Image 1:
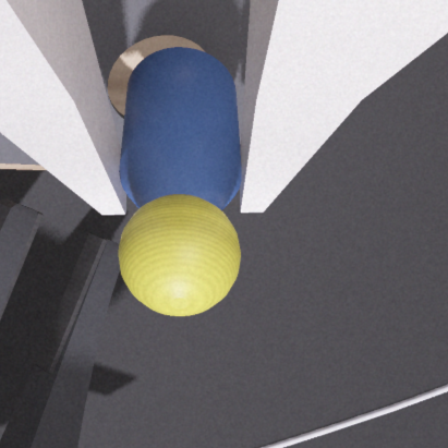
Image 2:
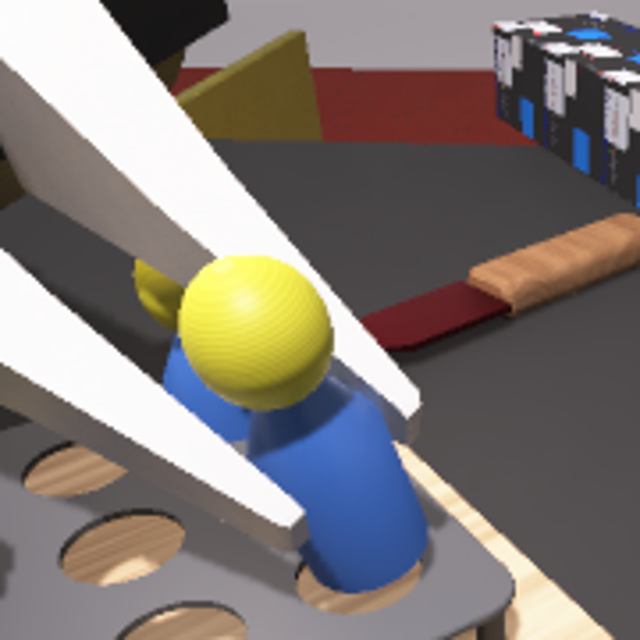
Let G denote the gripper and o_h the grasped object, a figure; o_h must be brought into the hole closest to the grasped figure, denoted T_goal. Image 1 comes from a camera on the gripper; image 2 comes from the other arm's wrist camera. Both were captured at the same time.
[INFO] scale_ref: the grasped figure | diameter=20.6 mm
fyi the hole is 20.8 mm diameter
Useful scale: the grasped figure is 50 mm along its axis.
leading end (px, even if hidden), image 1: (182, 94)
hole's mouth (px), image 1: (162, 85)
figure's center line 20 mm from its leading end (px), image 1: (181, 165)
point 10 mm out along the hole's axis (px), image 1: (174, 117)
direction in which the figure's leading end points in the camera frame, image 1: [-0.05, -0.79, 0.61]
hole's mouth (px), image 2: (358, 571)
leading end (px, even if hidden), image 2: (369, 545)
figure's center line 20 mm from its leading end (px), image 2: (322, 454)
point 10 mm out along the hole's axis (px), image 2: (348, 522)
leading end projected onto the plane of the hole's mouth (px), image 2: (372, 562)
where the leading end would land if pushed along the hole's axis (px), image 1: (177, 83)
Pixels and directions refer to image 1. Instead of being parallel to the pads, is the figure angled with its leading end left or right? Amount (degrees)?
0 degrees
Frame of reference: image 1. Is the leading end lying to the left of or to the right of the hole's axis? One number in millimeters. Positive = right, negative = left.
3
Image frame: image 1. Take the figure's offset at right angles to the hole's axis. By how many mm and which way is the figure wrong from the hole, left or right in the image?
3 mm right
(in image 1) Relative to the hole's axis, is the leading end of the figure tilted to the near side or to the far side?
far side
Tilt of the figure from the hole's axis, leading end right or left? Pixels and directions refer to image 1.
right
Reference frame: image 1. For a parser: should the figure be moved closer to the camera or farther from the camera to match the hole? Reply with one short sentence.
It should be moved closer to the camera.
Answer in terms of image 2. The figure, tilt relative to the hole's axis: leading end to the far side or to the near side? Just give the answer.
far side
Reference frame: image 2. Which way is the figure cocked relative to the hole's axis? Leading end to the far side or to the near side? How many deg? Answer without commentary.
7 degrees to the far side
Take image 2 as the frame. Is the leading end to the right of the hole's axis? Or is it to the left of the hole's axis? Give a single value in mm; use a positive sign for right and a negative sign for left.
3
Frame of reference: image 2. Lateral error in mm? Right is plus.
3 mm
